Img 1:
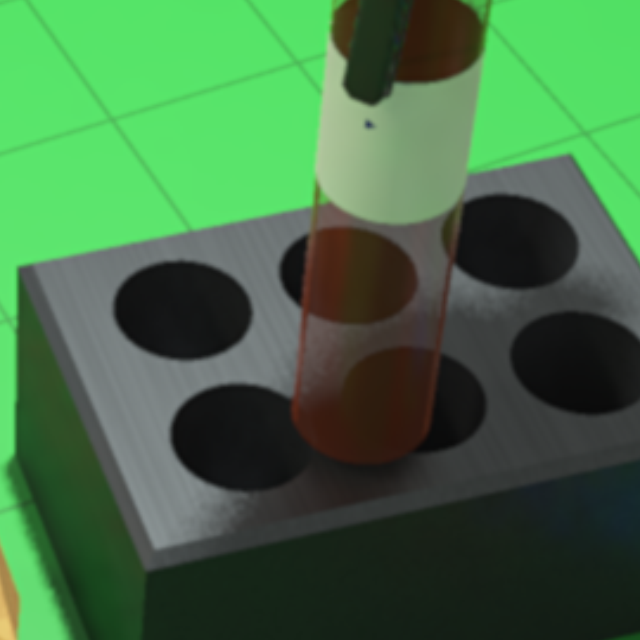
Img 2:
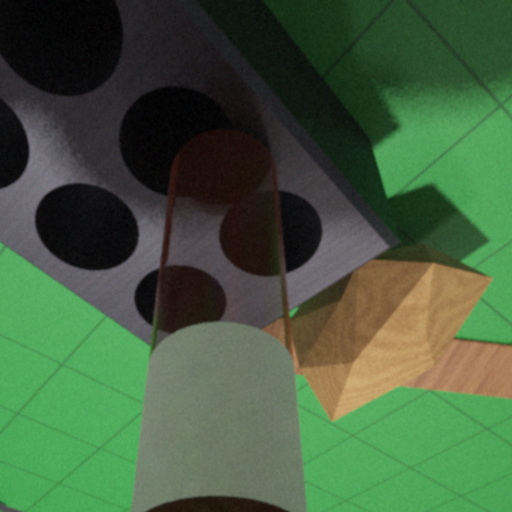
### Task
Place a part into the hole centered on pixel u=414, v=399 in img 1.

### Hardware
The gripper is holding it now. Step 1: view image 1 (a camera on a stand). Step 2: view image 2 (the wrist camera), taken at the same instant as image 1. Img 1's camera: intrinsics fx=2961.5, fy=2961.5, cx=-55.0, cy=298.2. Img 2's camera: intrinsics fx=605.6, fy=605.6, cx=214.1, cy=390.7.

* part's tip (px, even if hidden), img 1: (360, 416)
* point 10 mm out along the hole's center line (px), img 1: (421, 354)
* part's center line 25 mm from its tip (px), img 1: (374, 300)
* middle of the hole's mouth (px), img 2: (177, 145)
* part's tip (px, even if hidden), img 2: (223, 178)
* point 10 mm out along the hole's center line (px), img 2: (174, 174)
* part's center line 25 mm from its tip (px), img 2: (222, 259)
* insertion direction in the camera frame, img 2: [0.02, -0.77, 0.64]
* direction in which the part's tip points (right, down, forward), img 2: [0.02, -0.77, 0.63]
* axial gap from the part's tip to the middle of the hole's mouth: 2.0 mm
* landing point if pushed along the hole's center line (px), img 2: (223, 172)
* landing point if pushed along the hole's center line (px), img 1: (359, 425)
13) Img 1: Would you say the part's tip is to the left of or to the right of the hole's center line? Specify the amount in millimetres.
7.6 mm left
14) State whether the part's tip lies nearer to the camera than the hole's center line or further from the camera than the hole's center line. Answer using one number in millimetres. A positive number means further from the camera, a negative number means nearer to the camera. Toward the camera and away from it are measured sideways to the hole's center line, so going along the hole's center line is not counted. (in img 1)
-7.1
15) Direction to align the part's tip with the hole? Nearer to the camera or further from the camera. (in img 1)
further
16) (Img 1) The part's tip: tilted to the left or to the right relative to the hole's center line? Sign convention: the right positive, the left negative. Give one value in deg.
1
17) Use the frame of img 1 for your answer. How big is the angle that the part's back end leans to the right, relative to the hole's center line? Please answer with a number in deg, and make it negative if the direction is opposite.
-1
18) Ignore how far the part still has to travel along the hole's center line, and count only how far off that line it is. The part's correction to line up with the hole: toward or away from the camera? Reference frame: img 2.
Toward
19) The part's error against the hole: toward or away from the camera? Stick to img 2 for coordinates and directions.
Away
